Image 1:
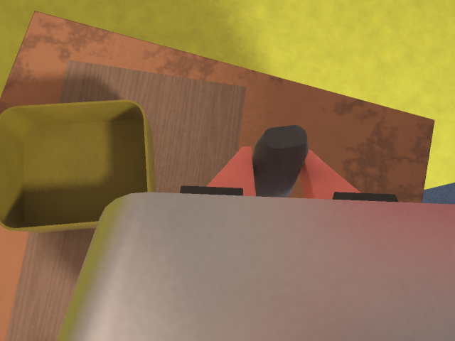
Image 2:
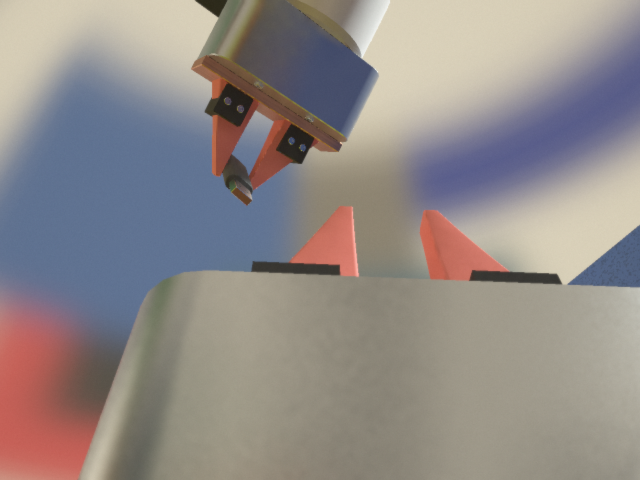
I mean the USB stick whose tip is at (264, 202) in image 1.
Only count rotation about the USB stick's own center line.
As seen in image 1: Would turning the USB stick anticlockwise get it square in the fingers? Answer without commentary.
no
